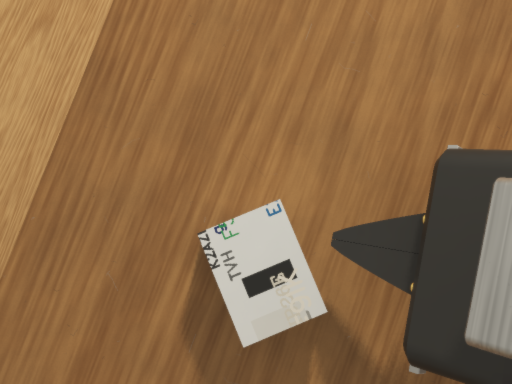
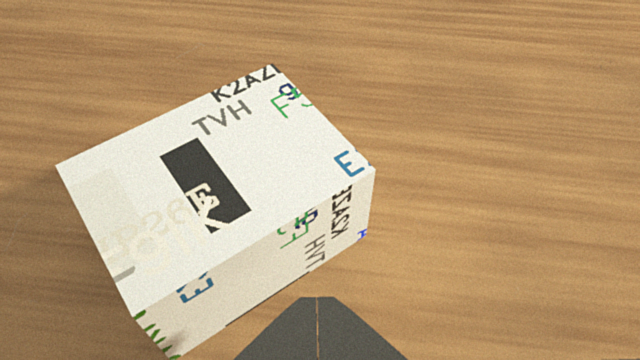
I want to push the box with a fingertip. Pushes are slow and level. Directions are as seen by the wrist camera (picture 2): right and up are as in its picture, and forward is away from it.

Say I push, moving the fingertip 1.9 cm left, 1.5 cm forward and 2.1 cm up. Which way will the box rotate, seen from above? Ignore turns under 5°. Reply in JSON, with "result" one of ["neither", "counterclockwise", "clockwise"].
{"result": "neither"}

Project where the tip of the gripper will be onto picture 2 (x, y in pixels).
[249, 223]

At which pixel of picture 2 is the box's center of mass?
[225, 203]

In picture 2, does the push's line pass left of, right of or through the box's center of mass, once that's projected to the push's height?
Through it
